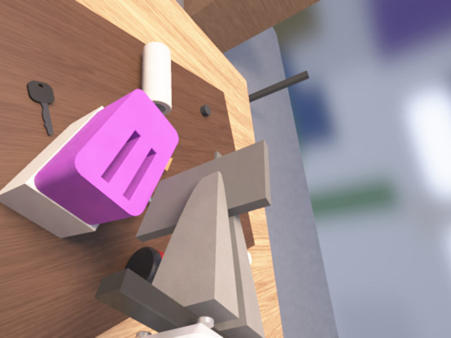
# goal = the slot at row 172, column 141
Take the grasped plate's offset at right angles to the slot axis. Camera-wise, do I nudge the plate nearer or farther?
farther
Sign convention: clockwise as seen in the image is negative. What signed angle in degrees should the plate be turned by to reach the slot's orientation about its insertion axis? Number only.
2
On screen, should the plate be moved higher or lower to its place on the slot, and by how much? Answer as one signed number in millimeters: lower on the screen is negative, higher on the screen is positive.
+26.2 mm
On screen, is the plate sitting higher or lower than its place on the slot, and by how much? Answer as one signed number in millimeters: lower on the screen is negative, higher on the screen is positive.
-26.2 mm
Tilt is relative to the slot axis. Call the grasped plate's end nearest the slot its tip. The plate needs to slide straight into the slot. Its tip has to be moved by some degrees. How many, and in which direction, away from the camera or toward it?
5 degrees, away from the camera.
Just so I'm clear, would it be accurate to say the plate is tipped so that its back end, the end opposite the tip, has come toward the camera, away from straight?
No
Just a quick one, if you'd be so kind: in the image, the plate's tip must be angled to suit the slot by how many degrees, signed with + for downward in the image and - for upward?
-4°
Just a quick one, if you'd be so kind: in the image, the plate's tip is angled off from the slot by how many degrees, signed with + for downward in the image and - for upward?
+4°
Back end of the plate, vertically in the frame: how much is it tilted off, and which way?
4°, up
